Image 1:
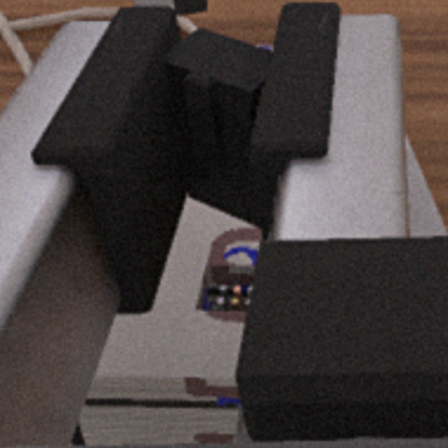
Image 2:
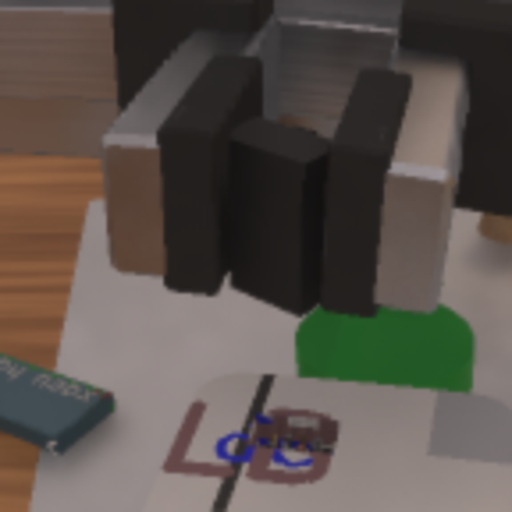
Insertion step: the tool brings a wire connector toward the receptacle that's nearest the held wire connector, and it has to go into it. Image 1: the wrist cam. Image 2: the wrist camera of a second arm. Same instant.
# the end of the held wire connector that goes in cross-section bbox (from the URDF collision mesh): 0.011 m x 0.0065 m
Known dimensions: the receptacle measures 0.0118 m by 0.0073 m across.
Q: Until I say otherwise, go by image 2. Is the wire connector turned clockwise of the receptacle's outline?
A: Yes.

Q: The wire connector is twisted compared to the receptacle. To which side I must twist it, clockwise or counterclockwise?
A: Counterclockwise

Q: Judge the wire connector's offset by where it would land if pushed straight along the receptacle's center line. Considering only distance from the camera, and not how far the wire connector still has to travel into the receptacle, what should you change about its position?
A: Move it closer to the camera

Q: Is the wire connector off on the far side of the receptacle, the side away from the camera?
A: Yes

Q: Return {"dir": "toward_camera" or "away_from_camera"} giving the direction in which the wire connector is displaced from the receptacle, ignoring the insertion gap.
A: {"dir": "away_from_camera"}

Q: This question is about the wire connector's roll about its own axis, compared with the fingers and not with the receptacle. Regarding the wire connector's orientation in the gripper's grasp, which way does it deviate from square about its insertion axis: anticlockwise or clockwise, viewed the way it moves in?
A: Clockwise

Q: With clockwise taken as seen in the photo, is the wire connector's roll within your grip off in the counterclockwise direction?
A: No

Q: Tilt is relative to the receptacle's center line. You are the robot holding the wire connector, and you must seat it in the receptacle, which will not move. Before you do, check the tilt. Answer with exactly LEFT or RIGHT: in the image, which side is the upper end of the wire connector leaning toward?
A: RIGHT

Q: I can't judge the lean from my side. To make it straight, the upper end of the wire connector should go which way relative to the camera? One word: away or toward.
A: away

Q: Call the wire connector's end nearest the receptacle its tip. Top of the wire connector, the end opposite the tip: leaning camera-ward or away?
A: Camera-ward

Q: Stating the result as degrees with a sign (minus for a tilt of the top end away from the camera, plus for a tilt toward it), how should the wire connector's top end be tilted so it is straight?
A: -2°

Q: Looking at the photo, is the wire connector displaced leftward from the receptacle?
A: Yes

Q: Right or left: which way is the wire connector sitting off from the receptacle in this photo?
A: left

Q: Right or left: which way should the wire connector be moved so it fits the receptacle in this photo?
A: right
